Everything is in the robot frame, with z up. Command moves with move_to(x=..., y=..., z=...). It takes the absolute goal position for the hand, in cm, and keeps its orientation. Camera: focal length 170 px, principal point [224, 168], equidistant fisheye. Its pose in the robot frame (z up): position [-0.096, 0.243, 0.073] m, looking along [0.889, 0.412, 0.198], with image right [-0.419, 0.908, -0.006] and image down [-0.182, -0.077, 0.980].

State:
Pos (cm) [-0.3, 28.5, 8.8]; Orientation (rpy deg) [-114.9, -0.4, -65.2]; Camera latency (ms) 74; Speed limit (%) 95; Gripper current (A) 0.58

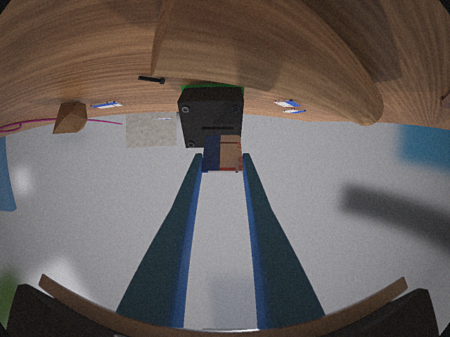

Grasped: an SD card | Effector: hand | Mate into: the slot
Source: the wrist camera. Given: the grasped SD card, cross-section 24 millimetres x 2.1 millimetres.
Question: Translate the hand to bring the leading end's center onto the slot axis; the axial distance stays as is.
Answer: move_to(x=-0.1, y=28.1, z=8.9)

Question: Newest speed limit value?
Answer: 95%

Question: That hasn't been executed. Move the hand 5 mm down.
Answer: move_to(x=-0.3, y=28.5, z=8.3)
